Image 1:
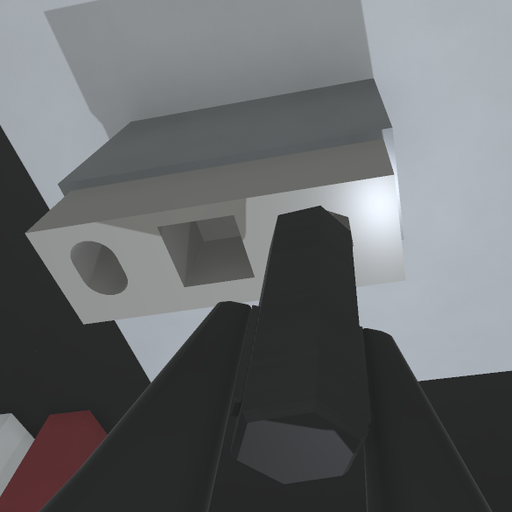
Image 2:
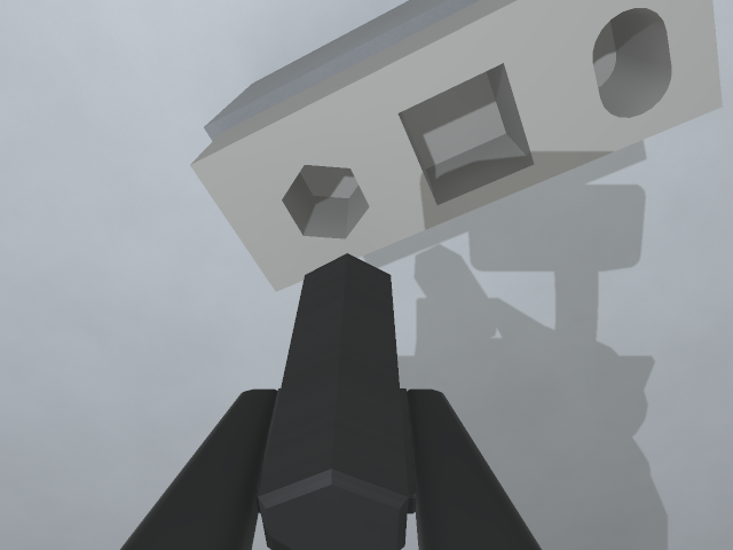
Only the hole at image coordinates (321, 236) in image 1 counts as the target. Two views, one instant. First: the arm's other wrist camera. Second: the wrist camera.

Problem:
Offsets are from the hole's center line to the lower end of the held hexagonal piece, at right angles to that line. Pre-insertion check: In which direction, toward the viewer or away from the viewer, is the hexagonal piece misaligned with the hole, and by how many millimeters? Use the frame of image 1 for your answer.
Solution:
Toward the viewer, 14.1 mm
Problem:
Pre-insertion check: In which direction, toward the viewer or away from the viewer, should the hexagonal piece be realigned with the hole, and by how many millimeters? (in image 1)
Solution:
Away from the viewer, 14.1 mm
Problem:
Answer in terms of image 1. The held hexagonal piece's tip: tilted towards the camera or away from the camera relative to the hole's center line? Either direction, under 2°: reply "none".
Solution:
none
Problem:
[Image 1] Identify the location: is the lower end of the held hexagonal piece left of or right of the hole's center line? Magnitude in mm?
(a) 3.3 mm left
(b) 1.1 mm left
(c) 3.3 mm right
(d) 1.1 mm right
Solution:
a
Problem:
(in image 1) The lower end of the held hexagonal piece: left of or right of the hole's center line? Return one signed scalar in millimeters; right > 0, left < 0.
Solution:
-3.3
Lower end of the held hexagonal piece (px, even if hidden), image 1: [309, 238]
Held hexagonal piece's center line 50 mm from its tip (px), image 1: [300, 407]
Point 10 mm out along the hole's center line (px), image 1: [320, 254]
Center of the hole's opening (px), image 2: [325, 203]
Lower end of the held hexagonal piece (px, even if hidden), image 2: [348, 292]
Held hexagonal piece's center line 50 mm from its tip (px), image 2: [337, 482]
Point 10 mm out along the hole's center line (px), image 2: [322, 219]
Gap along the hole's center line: 22.2 mm
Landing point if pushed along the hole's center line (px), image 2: [351, 248]
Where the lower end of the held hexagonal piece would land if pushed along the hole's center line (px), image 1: [312, 198]
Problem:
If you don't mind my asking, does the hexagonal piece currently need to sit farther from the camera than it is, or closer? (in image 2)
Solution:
closer
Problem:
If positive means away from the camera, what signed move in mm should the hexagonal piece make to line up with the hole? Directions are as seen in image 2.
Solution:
-12.1 mm
